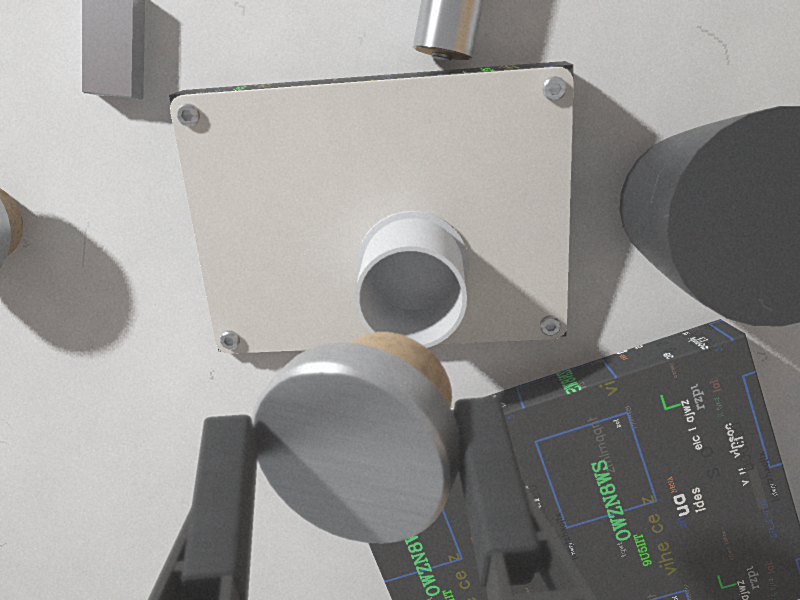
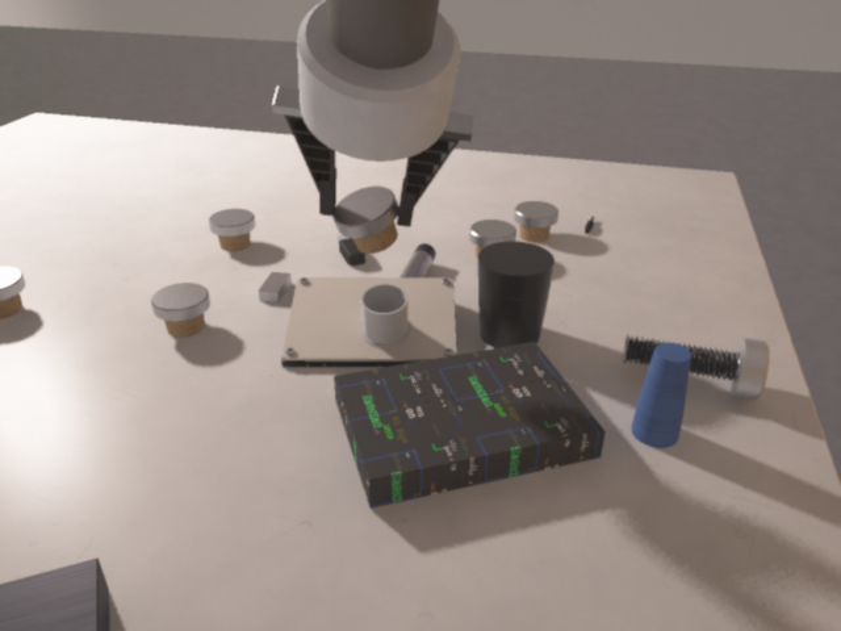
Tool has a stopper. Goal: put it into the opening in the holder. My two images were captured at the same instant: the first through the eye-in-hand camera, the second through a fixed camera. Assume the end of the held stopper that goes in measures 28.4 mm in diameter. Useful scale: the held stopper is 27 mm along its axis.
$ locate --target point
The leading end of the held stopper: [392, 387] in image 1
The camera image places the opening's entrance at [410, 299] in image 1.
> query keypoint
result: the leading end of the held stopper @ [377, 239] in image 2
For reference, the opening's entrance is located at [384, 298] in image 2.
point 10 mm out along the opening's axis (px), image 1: [409, 314]
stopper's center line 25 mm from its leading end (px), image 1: [348, 454]
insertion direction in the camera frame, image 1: [0.05, -0.40, 0.91]
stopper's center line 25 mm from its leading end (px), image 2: [364, 207]
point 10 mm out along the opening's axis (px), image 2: [383, 287]
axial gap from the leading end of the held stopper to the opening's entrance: 49 mm
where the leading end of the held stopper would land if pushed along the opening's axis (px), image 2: [380, 298]
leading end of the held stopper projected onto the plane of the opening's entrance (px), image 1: [401, 300]

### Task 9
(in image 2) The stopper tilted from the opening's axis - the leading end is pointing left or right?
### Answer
right

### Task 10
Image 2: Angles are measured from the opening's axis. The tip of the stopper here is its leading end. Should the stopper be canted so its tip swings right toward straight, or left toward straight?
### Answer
Left

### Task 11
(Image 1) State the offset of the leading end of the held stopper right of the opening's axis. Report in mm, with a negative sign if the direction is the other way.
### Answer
-3

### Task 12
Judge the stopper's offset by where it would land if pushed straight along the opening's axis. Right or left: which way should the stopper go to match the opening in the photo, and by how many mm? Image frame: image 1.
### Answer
Right, 3 mm
